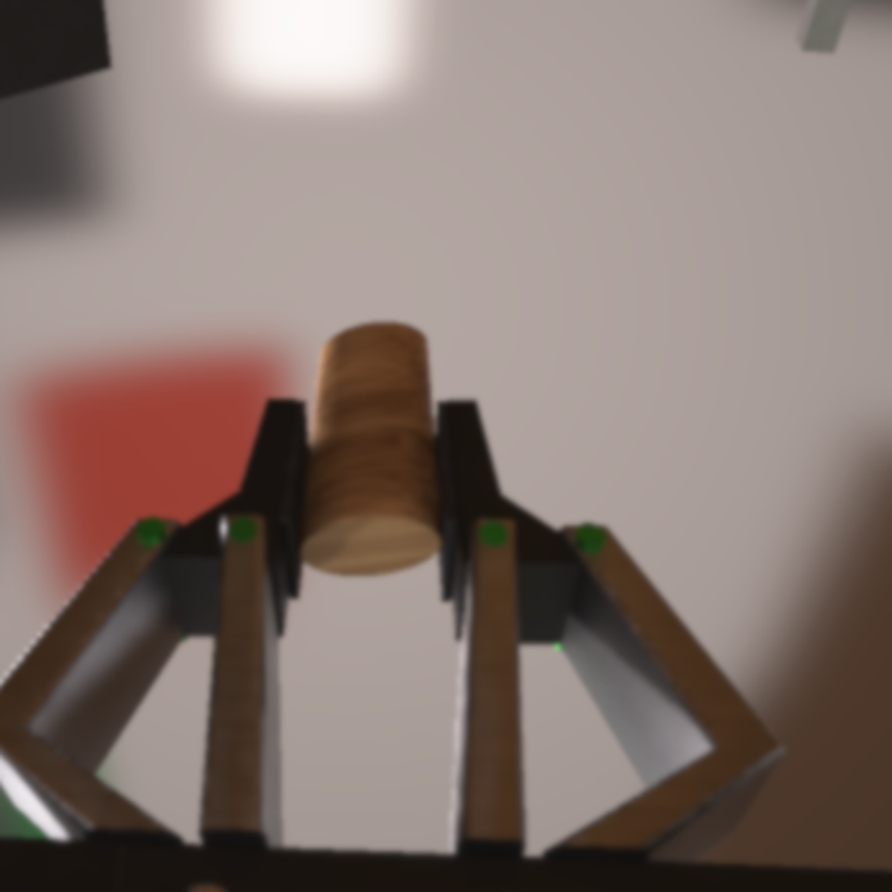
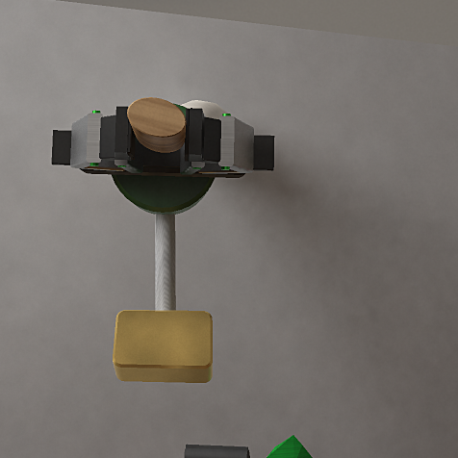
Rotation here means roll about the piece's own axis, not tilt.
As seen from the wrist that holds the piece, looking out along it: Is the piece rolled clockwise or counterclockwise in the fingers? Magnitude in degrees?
Counterclockwise, 13.9°
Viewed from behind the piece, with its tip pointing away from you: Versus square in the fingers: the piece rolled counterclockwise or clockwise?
Counterclockwise
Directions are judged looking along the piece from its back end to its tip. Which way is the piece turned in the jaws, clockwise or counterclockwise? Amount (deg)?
Counterclockwise, 13.9°
